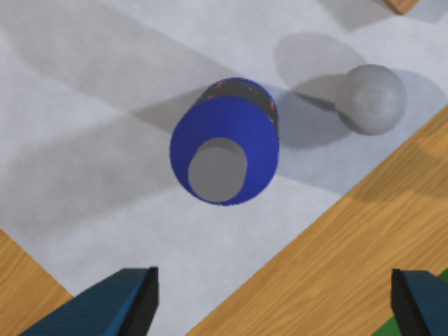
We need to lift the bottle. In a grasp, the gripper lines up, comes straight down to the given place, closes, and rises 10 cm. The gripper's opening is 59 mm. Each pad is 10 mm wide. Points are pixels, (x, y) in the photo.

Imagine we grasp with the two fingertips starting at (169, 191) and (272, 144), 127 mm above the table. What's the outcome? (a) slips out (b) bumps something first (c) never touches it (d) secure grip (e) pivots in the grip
d
